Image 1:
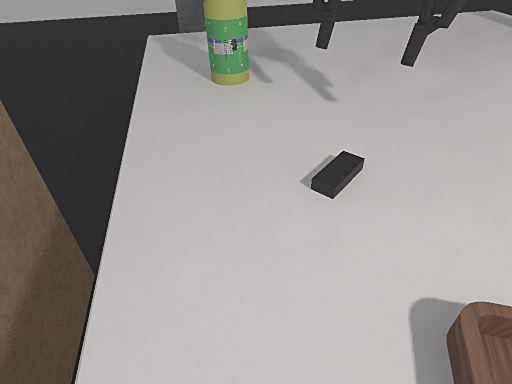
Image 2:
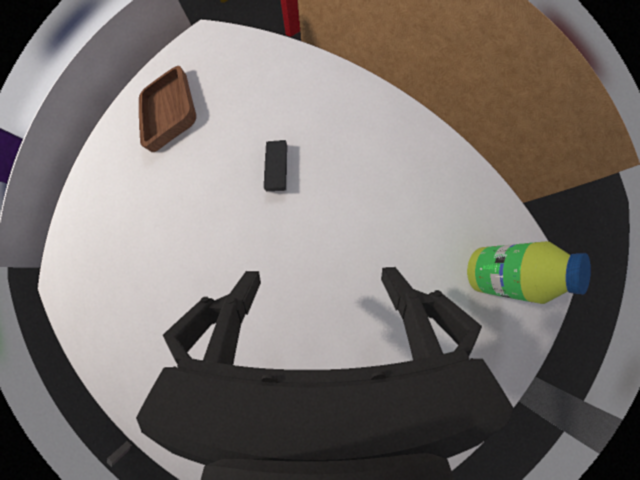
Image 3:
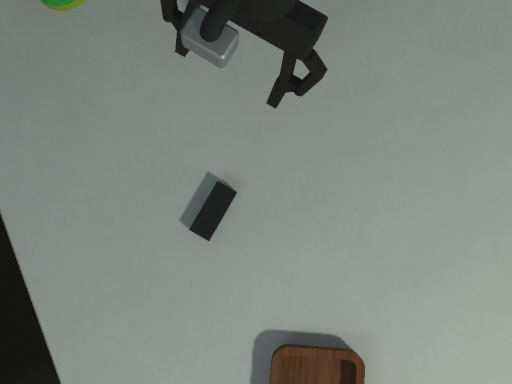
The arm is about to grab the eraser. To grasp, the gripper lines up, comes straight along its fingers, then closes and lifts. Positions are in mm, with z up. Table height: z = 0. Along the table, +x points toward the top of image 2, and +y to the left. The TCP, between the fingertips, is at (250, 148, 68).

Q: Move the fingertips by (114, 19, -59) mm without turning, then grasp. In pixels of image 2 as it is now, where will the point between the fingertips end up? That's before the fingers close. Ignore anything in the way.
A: (301, 154)

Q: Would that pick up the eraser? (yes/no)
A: yes

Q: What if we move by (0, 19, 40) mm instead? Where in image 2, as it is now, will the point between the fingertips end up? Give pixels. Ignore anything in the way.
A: (279, 283)

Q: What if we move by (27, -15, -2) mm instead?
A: (344, 235)

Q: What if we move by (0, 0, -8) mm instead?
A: (320, 275)

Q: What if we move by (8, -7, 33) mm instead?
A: (335, 264)

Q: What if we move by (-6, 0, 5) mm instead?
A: (320, 286)

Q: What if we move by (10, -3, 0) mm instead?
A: (325, 261)

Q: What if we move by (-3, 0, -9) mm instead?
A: (320, 279)

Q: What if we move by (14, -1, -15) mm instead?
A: (322, 254)
